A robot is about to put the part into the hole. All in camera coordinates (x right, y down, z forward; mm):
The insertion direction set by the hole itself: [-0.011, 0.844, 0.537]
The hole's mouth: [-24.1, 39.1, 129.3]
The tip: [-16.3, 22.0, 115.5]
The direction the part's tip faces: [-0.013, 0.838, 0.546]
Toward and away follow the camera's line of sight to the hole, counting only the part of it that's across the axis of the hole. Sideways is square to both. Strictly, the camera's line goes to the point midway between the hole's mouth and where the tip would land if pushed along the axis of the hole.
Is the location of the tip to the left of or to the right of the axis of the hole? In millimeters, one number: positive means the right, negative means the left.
7
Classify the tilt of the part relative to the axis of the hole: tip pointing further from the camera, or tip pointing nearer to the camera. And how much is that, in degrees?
Further, 1°
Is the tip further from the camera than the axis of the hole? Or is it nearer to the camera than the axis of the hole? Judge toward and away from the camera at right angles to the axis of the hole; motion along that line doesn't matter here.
Nearer
